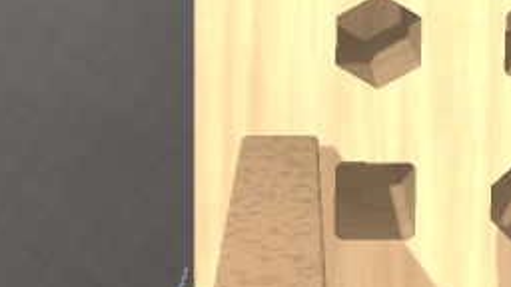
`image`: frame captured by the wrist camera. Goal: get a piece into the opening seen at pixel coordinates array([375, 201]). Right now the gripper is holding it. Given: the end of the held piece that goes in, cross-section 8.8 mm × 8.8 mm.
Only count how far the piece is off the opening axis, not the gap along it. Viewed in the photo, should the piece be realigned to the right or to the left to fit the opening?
Right
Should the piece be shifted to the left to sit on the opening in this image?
No
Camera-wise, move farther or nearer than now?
Farther
